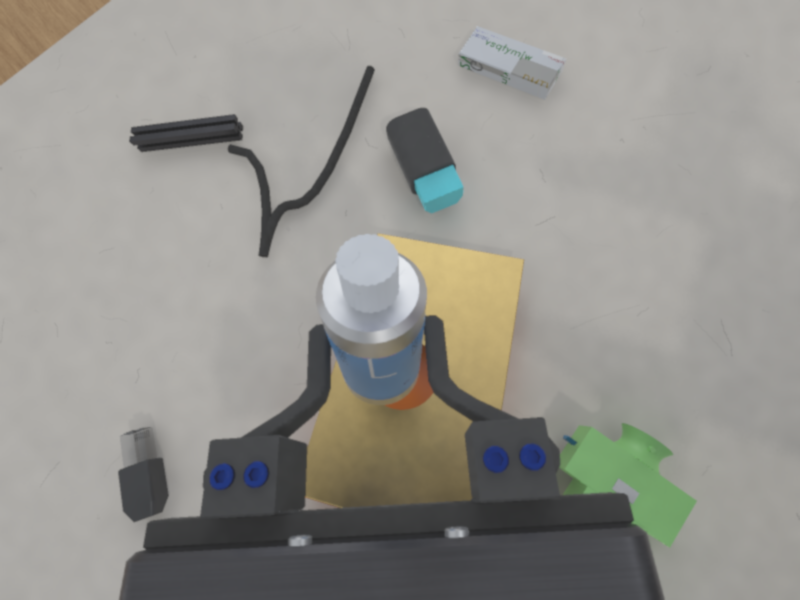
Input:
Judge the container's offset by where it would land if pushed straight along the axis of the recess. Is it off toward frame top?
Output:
No
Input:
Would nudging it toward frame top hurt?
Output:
No
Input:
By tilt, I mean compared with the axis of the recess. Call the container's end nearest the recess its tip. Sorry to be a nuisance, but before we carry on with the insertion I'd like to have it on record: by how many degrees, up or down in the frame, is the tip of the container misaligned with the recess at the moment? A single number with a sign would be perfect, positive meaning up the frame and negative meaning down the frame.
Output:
-5°
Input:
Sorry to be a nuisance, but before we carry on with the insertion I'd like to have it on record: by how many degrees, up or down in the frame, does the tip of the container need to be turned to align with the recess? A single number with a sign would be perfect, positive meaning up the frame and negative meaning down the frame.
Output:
+5°
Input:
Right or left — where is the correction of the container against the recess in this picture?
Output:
Right
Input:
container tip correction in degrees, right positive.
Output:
4
